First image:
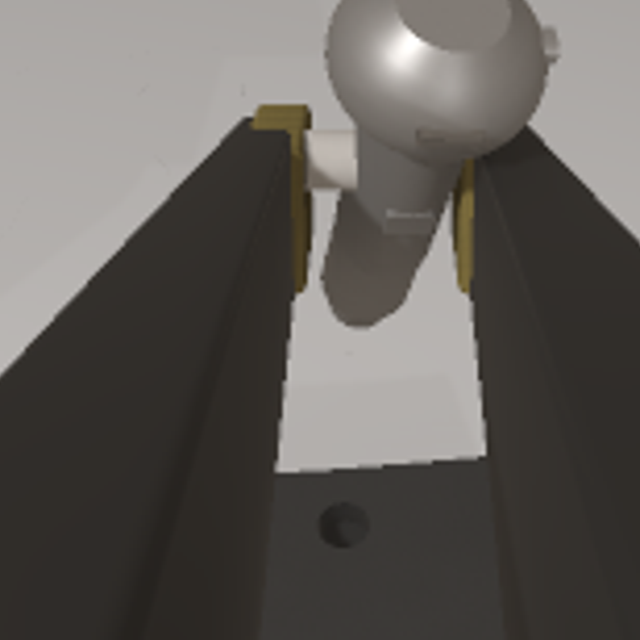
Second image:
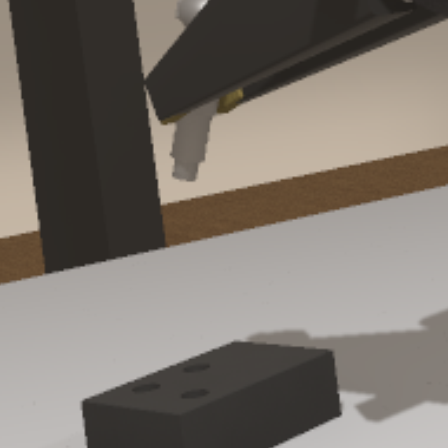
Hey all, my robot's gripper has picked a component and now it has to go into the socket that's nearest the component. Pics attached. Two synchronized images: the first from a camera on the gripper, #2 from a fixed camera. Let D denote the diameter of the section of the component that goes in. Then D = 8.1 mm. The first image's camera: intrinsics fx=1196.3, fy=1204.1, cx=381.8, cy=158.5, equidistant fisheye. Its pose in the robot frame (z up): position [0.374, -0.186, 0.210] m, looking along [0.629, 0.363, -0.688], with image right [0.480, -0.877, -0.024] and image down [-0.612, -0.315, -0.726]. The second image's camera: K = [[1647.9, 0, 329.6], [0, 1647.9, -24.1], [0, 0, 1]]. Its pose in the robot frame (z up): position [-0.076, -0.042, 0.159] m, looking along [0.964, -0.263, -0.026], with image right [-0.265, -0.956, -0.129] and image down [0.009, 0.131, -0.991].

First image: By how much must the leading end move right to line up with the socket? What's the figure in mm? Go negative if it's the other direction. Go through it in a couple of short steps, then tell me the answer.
Leading end at [358, 302], socket at [343, 525]
Gap along the axis ≈ 62.3 mm
Pushed straight in, it lands at [372, 526]
Its miss has a component of 27.9 px right
Scale that way ≈ 5.65 px/mm
Offset = 27.9 / 5.65 = 4.9 mm
=> -4.9

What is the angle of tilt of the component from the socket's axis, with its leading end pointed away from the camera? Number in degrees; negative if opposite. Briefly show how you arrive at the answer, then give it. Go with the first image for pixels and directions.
Leading end at [358, 302]
50 mm back along its center line: [427, 87]
If it were straight, that would be at [340, 0]
The difference has a component of 75.9 px closer to the camera
At about 5.97 px/mm, that's 75.9 / 5.97 = 12.7 mm
Its back end leans asin(12.7 / 50) = 15° that way, so its leading end points farther from the camera
=> 15

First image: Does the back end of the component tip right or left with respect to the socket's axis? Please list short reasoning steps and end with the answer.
Leading end at [358, 302]
50 mm back along its center line: [427, 87]
If it were straight, that would be at [340, 0]
The difference has a component of 76.0 px right
At about 9.61 px/mm, that's 76.0 / 9.61 = 7.9 mm
Its back end leans asin(7.9 / 50) = 9° that way, so its leading end points left
=> right
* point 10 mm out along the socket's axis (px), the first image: [341, 496]
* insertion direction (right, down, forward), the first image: [0.02, 0.73, 0.69]
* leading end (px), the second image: [184, 178]
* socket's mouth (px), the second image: [196, 368]
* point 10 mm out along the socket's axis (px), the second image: [192, 338]
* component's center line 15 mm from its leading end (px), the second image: [191, 133]
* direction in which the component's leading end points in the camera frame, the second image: [-0.17, 0.98, 0.07]
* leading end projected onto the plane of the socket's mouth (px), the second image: [208, 364]

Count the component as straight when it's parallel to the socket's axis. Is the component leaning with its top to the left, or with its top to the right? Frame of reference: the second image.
Top to the right
